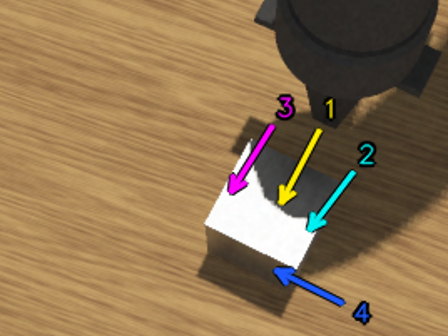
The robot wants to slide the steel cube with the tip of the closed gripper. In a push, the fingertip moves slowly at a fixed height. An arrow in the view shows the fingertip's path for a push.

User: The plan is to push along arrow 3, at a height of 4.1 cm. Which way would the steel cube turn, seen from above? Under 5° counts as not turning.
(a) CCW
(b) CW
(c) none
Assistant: a
